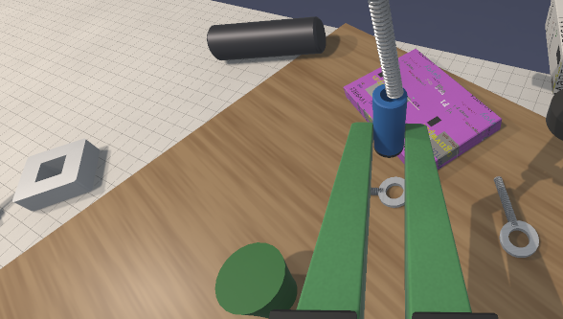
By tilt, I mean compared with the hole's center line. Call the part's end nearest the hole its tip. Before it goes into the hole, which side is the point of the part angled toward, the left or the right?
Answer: It's angled toward the right.
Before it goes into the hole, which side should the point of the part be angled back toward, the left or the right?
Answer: It should be angled back toward the left.
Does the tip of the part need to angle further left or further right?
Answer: Further left
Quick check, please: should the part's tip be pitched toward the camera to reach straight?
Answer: No
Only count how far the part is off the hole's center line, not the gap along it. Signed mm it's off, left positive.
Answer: -1.5 mm
